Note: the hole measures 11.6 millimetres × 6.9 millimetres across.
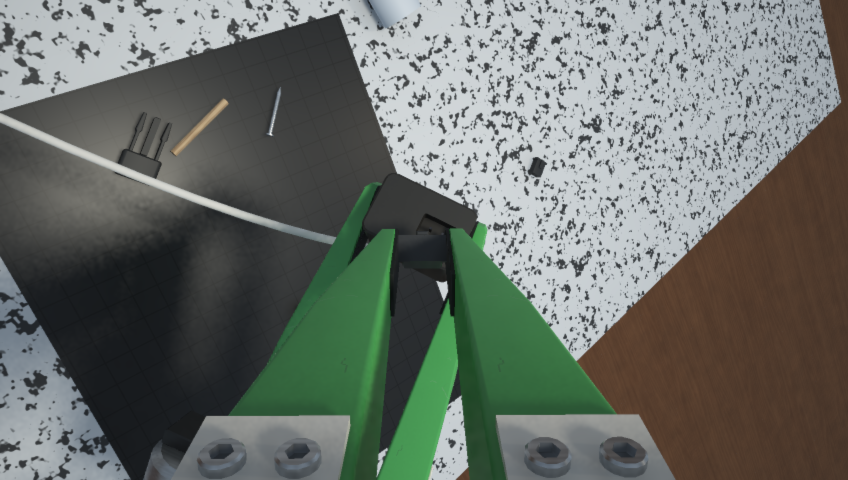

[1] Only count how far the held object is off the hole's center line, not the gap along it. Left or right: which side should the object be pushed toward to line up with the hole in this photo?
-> right
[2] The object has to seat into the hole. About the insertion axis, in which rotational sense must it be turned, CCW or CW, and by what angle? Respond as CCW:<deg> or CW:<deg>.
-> CW:26.8
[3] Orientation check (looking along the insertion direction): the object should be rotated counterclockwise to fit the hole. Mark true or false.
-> False
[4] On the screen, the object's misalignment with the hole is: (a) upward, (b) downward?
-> (b) downward
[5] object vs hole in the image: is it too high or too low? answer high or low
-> low
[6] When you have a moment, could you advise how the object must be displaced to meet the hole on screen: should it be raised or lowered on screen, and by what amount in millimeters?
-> Raised, 10.4 mm
